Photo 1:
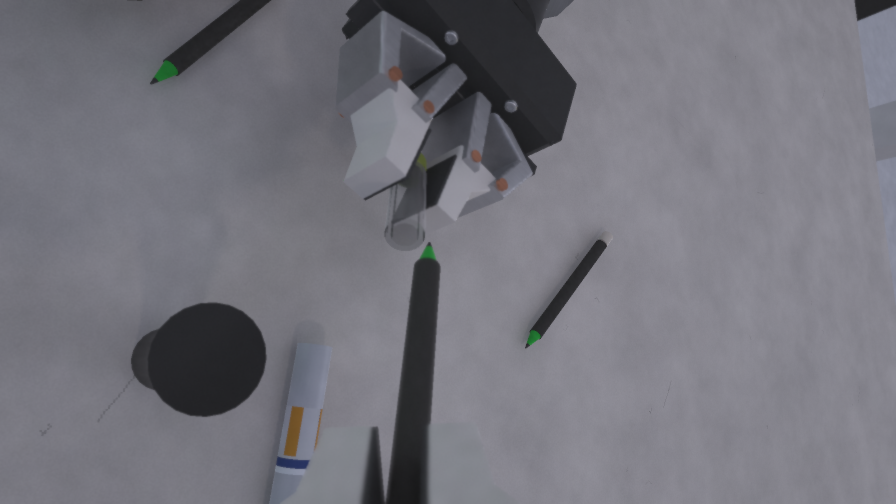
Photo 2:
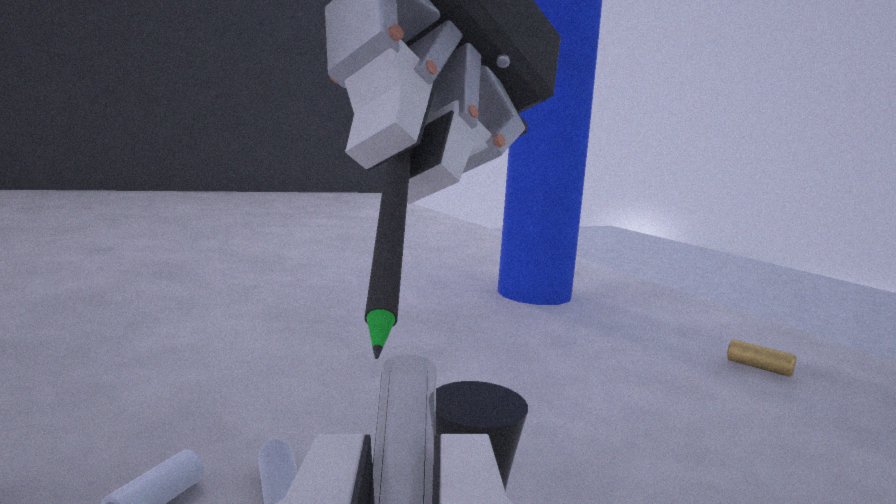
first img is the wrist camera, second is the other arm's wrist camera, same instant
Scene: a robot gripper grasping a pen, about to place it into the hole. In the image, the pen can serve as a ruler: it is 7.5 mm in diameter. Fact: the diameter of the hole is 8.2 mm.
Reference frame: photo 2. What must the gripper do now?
Tilt the pen's tail end 4 degrees closer to the camera, pivoting on its leading end. Shift the pen 7.1 mm right and 2.9 mm farther from the camera. Then push it straight in.
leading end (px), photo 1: [429, 242]
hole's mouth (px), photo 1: [404, 234]
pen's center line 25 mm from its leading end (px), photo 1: [423, 302]
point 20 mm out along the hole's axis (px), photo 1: [401, 278]
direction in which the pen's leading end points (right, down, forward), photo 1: [0.03, -0.64, 0.77]
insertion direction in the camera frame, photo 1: [-0.02, -0.60, 0.80]
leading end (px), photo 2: [376, 358]
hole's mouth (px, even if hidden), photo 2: [408, 369]
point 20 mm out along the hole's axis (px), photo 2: [412, 298]
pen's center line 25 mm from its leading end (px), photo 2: [385, 275]
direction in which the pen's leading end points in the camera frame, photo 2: [0.00, 0.66, -0.75]
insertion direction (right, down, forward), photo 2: [0.00, 0.72, -0.70]
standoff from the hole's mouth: 0.6 mm
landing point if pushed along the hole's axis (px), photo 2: [376, 360]
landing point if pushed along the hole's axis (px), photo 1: [429, 241]
